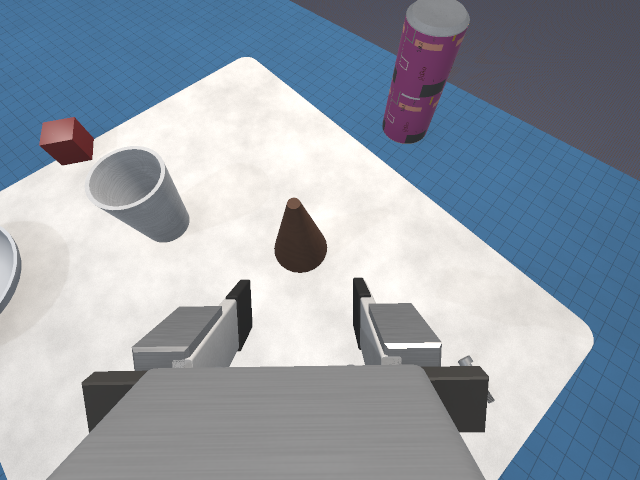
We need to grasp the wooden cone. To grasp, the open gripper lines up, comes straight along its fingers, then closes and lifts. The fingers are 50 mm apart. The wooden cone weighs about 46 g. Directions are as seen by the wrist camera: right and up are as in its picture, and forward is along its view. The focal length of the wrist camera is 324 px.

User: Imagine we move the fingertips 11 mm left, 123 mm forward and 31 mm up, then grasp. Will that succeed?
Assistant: Yes

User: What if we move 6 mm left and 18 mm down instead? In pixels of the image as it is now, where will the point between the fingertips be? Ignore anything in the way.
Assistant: [289, 338]

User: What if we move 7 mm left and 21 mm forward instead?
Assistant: [291, 295]
